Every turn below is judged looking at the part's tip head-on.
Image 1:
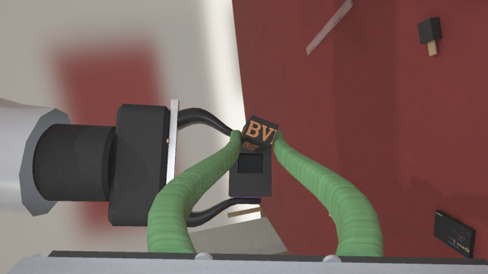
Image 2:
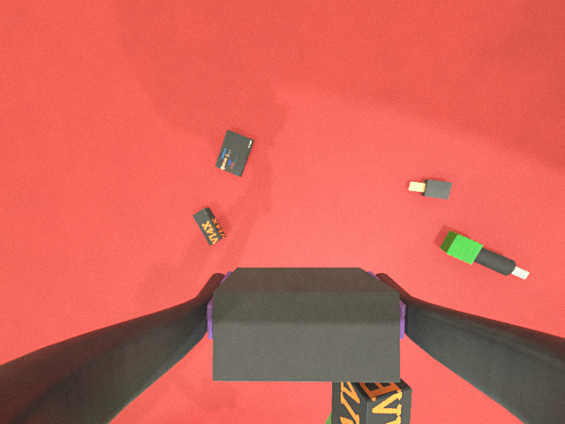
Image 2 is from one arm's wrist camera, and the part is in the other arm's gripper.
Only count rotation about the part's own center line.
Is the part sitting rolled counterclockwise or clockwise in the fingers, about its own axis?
counterclockwise
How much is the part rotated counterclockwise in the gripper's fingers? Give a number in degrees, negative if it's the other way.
19
